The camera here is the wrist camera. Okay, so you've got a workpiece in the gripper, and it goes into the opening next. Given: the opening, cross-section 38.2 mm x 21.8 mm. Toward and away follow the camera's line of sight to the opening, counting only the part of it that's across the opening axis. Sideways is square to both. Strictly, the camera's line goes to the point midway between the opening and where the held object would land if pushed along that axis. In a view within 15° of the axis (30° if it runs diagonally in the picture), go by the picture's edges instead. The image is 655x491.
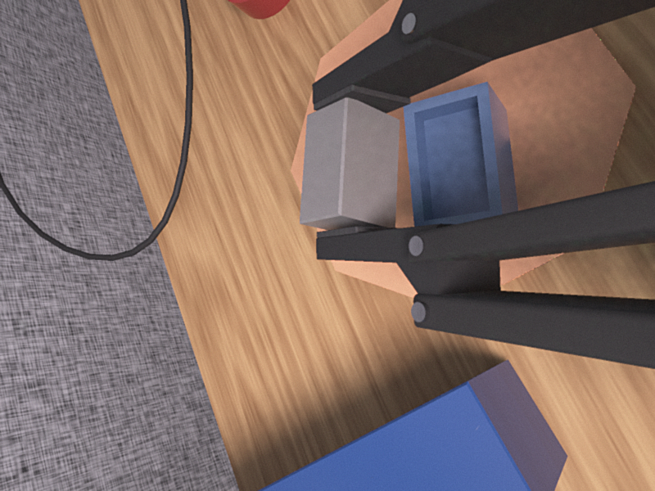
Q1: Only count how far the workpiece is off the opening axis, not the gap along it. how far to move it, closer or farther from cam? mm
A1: closer, 12 mm
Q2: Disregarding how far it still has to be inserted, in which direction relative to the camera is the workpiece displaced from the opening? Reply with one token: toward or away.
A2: away
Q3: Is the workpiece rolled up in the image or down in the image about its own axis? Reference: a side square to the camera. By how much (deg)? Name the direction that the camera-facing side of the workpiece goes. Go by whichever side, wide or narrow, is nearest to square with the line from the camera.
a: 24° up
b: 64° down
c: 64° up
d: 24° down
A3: a
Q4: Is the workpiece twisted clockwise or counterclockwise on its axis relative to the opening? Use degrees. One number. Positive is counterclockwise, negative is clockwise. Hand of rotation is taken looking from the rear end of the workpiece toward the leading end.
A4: -4
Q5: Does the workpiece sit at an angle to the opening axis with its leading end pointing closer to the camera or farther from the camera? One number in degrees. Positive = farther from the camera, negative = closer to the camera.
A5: -19
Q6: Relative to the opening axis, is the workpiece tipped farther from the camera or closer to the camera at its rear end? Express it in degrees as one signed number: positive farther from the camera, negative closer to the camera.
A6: 19
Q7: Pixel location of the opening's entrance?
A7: [450, 159]
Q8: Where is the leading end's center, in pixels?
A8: [377, 180]
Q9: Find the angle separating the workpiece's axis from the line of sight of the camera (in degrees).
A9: 47
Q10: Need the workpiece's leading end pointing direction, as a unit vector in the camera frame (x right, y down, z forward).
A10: [0.76, 0.15, 0.63]
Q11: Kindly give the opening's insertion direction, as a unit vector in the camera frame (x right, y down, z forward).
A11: [0.51, 0.07, 0.85]
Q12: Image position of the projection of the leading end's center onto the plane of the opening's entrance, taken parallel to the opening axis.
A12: [394, 187]
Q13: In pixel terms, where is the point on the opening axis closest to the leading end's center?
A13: [436, 148]
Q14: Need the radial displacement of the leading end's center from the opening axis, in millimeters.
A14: 21
